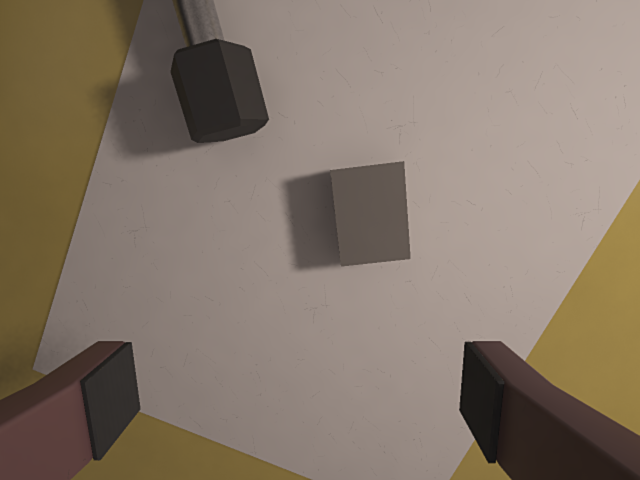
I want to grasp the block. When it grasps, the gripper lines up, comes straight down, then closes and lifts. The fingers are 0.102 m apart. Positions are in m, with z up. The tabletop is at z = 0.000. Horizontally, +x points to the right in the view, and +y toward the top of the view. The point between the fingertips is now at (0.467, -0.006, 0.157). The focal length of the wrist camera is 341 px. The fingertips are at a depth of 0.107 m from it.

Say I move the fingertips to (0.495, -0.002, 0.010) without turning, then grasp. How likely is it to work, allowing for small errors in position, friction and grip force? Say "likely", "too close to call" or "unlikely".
likely

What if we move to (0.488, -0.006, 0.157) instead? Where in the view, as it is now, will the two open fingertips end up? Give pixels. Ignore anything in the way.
(202, 376) and (529, 377)

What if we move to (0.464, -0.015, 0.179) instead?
(80, 456) and (475, 459)
